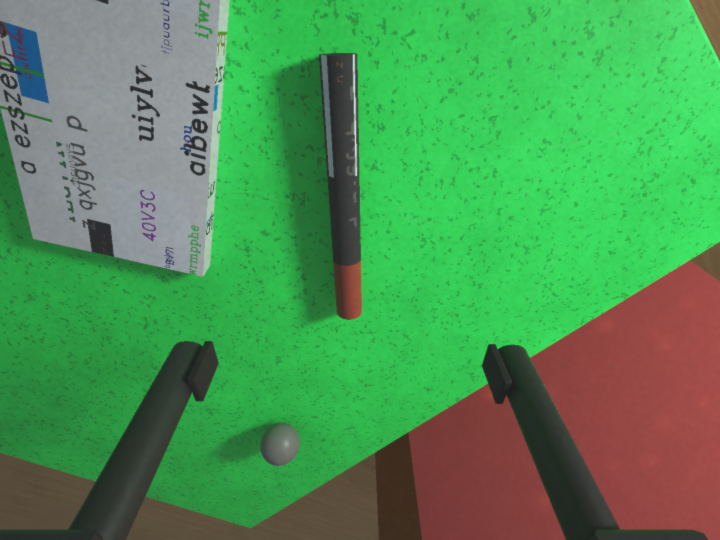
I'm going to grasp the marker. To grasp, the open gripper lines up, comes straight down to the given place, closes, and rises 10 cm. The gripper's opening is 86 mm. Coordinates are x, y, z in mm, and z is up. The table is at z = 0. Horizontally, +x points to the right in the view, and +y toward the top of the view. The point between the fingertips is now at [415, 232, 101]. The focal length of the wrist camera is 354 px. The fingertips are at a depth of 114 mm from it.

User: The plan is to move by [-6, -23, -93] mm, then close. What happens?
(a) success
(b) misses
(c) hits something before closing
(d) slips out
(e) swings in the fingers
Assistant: a

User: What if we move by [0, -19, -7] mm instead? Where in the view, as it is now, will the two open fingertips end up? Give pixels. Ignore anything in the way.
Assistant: [233, 373] and [467, 375]

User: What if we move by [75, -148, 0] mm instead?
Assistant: [413, 536] and [565, 536]

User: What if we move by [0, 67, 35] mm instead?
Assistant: [5, 194] and [664, 207]

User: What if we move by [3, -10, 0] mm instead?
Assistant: [231, 372] and [486, 374]
